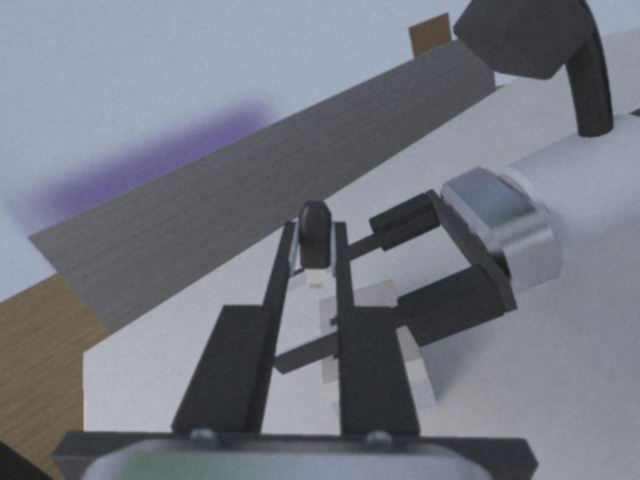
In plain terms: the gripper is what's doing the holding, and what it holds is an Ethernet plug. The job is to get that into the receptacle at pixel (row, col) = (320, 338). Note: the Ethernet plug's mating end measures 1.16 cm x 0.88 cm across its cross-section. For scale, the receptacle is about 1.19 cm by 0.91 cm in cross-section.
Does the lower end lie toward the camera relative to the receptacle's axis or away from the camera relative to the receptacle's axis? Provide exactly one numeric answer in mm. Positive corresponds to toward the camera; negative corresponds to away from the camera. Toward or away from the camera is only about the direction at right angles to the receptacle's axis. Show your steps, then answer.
Lower end at (316, 285), receptacle at (338, 320)
Gap along the axis ≈ 41.8 mm
Pushed straight in, it lands at (337, 335)
Its miss has a component of 13.5 px toward the camera
Scale that way ≈ 1.05 px/mm
Offset = 13.5 / 1.05 = 12.9 mm
=> +12.9
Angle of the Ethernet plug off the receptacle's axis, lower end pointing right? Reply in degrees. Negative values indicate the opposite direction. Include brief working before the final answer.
Lower end at (316, 285)
50 mm back along its center line: (314, 206)
If it were straight, that would be at (283, 211)
The difference has a component of 30.7 px right
At about 1.94 px/mm, that's 30.7 / 1.94 = 15.8 mm
Its top leans asin(15.8 / 50) = 18° that way, so its lower end points left
=> -18
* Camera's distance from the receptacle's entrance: 23.0 cm
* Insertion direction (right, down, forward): [0.33, 0.83, 0.45]
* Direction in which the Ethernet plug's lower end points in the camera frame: [0.00, 0.88, 0.47]
